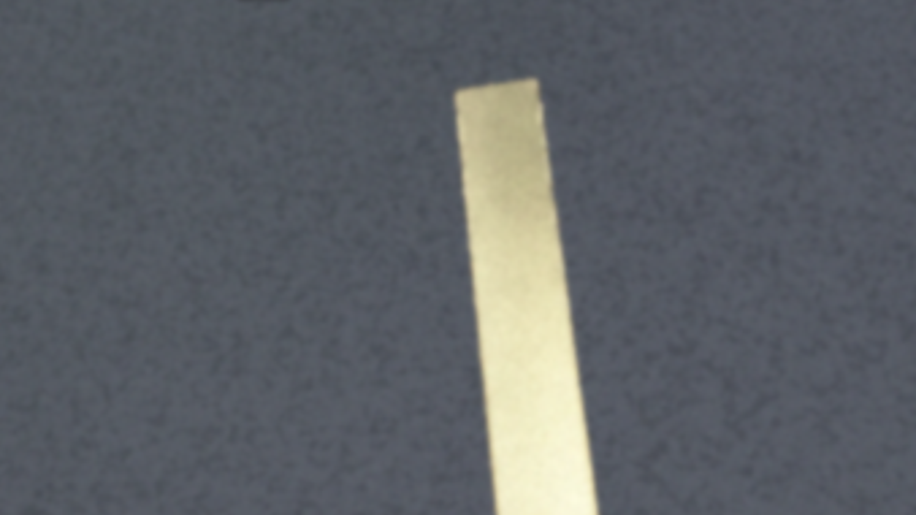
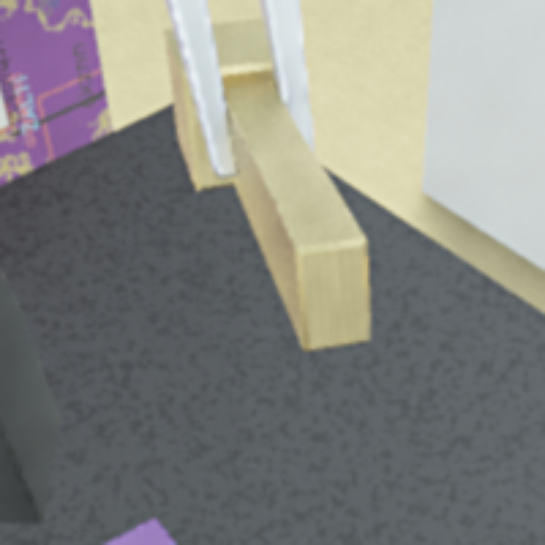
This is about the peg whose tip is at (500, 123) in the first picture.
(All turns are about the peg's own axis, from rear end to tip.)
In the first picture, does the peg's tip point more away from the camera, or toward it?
Away

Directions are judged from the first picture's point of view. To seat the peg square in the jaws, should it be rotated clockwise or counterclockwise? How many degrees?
Clockwise, 1°
